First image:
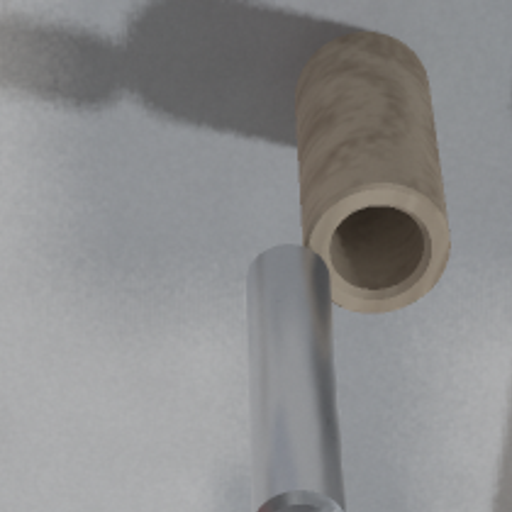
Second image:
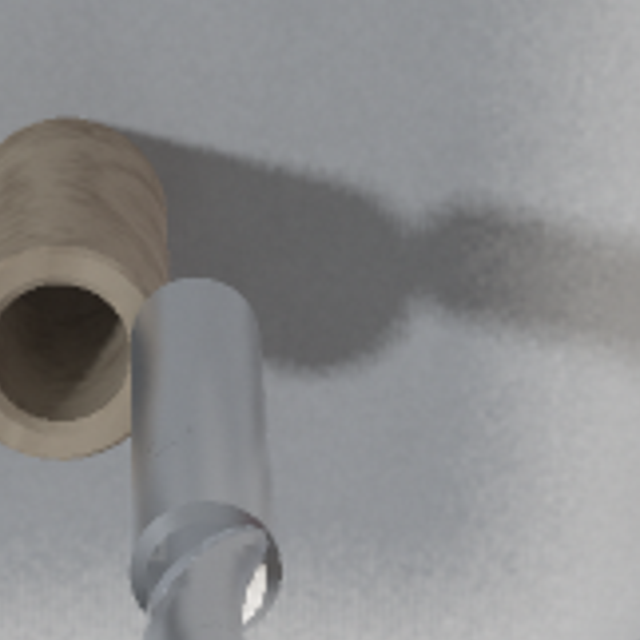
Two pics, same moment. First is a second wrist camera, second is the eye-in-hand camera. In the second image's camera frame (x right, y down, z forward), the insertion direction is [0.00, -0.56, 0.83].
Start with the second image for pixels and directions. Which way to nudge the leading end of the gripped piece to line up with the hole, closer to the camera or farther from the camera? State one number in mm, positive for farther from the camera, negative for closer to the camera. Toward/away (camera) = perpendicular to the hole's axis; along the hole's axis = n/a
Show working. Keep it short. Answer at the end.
The second image: leading end at x=194, y=336, hole at x=59, y=357
The first image: leading end at x=287, y=276, hole at x=377, y=252
Let g be the gap along the axis, d the offset away from the second image's camera, and s the offset to the right in the second image
s ≈ 8.5 mm
In the second image it looks -1.8 mm out along the axis: 0.34 g + 0.94 d - 0.06 s = -1.8
In the first image it looks 1.1 mm out along the axis: 0.55 g - 0.83 d - 0.12 s = 1.1
Solving: g = 1.2 mm, d = -1.8 mm
So: 1.8
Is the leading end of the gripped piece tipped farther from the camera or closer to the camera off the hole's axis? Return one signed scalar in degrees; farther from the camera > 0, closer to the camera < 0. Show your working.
Leading end at x=194, y=336
30 mm back along its center line: x=203, y=528
If it were straight, that would be at x=203, y=528
The difference has a component of 0.0 px farther from the camera
At about 17.24 px/mm, that's 0.0 / 17.24 = 0.0 mm
Its rear end leans asin(0.0 / 30) = 0° that way
So: 0
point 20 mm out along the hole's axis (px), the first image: x=389, y=383
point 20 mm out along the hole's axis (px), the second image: x=52, y=480
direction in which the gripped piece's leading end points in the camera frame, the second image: [0.00, -0.56, 0.83]
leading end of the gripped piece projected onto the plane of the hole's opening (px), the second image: x=194, y=330
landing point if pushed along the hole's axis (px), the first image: x=287, y=269
